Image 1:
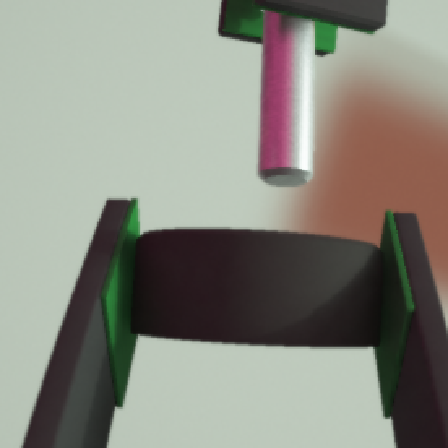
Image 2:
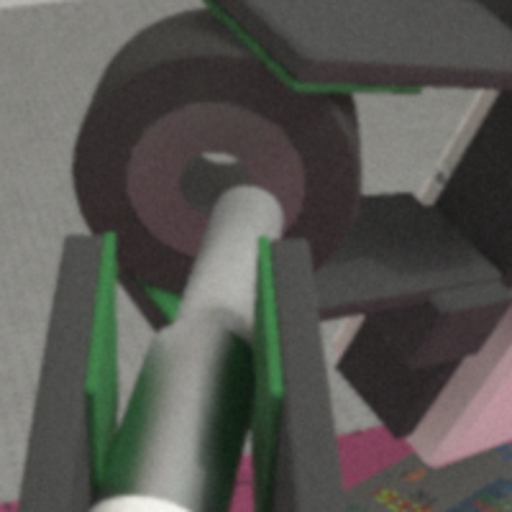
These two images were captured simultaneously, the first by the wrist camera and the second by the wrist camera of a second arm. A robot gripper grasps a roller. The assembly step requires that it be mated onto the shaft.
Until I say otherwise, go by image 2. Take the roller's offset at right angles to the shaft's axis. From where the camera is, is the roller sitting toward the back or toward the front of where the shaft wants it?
back

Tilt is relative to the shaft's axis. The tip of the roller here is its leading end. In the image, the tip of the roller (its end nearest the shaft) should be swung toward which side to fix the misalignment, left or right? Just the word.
left
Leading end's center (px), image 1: [260, 243]
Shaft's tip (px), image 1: [285, 181]
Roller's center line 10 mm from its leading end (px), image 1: [256, 308]
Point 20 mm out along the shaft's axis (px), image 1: [283, 316]
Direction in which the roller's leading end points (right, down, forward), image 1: [0.05, -0.99, 0.12]
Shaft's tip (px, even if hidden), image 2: [249, 213]
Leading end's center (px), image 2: [215, 185]
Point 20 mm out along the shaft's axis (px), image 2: [271, 139]
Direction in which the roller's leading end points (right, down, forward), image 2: [-0.05, 0.54, -0.84]
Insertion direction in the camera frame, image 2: [-0.15, 0.53, -0.83]
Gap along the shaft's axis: 8.5 mm
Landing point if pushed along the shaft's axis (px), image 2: [203, 218]
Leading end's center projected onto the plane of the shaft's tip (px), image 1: [261, 188]

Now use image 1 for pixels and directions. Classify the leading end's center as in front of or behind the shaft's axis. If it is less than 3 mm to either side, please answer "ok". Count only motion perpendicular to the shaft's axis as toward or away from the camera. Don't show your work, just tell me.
Behind

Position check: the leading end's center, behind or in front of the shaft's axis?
Behind

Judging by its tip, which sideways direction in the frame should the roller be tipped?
Left
